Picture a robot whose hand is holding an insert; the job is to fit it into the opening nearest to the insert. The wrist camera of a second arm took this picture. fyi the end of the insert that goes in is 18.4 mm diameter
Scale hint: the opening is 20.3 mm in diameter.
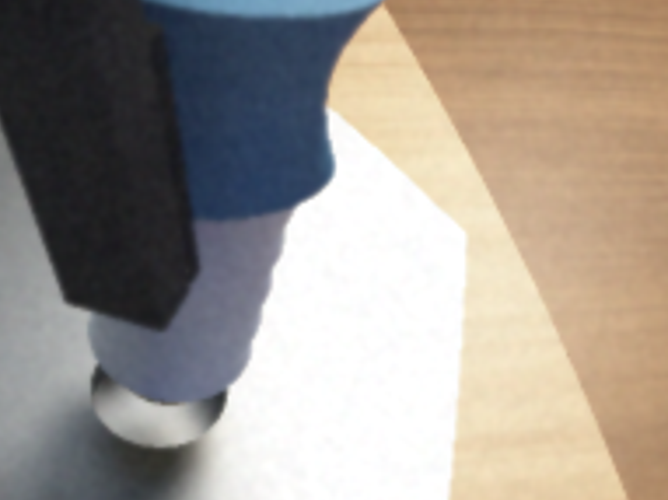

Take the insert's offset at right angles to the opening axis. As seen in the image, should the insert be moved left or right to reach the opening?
Left

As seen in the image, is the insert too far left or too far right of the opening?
Too far right

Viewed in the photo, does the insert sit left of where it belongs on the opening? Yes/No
No

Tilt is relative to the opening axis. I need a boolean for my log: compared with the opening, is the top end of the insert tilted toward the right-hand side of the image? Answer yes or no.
yes

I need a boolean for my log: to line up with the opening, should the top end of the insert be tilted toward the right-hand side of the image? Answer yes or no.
no
